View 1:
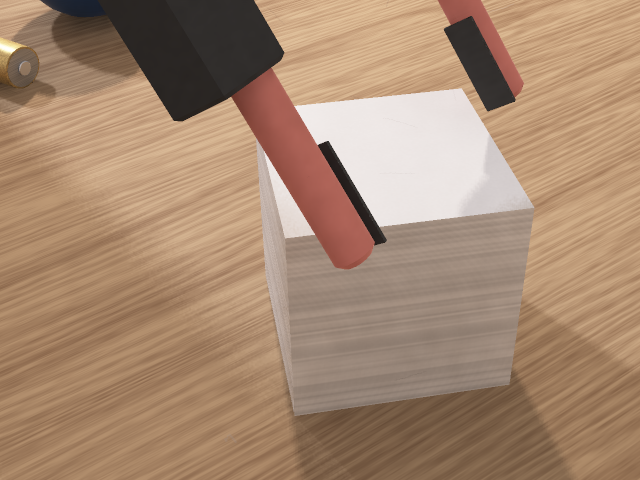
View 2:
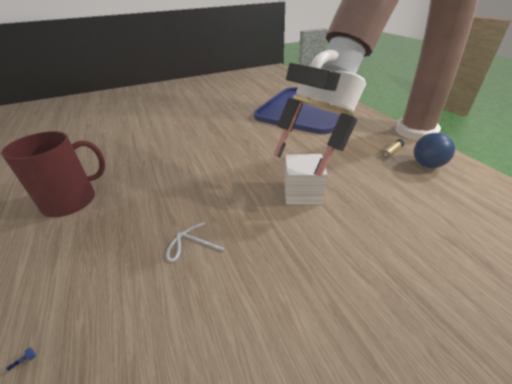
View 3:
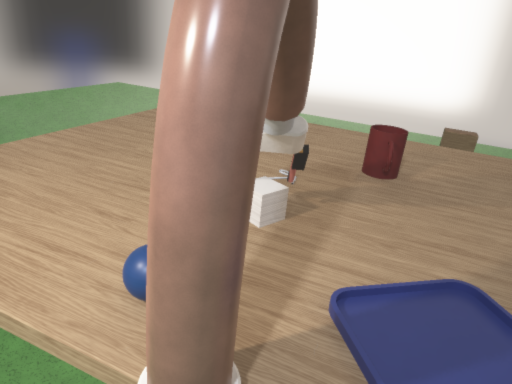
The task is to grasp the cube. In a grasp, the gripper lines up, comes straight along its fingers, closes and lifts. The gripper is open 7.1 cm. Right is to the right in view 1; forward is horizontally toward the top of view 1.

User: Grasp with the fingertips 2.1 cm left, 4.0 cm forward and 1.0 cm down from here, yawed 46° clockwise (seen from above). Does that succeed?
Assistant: Yes
